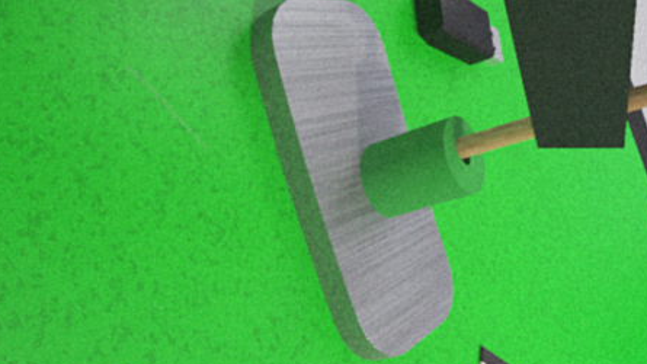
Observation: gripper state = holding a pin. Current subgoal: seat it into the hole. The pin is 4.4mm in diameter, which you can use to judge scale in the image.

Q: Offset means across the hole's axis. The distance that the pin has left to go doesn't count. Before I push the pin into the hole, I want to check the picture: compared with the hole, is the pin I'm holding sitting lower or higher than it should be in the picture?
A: higher
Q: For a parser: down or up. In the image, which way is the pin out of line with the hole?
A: up
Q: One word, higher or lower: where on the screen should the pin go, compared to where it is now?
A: lower
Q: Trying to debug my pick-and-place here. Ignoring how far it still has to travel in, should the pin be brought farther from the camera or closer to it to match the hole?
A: Farther
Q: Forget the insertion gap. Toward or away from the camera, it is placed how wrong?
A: Too much toward the camera
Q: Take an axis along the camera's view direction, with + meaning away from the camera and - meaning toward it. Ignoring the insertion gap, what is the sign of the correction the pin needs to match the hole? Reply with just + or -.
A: +
